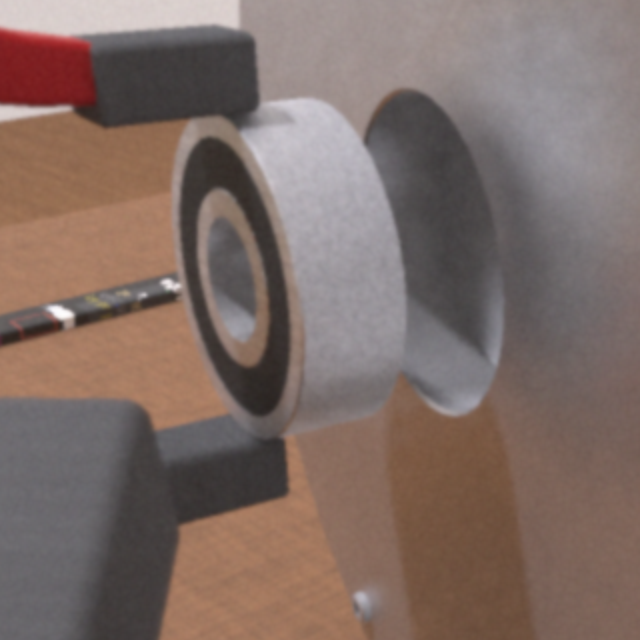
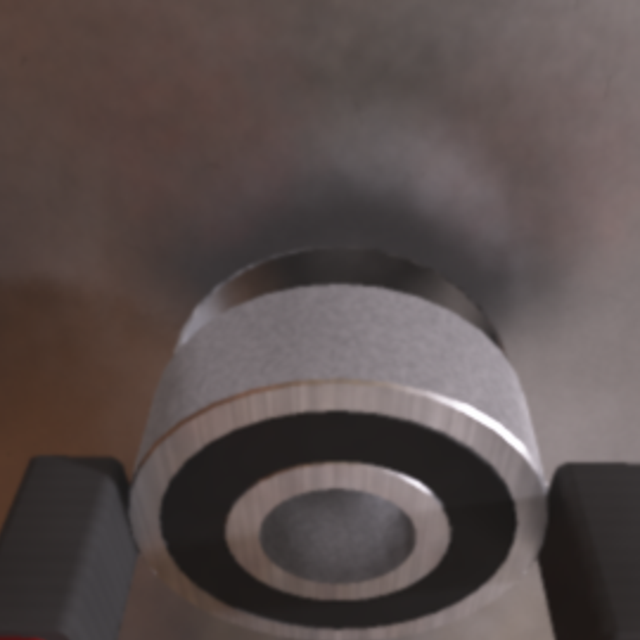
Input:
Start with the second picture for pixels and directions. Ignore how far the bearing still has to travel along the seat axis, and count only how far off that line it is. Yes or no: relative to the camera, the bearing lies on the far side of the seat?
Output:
No

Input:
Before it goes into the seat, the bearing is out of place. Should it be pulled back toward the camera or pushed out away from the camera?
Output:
Pushed out

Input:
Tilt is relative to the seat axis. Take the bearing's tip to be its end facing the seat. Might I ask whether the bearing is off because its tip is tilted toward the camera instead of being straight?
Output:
Yes

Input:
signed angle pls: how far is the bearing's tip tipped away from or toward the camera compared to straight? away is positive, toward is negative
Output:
-4°

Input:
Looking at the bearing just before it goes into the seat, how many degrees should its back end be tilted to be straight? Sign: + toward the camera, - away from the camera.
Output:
+4°
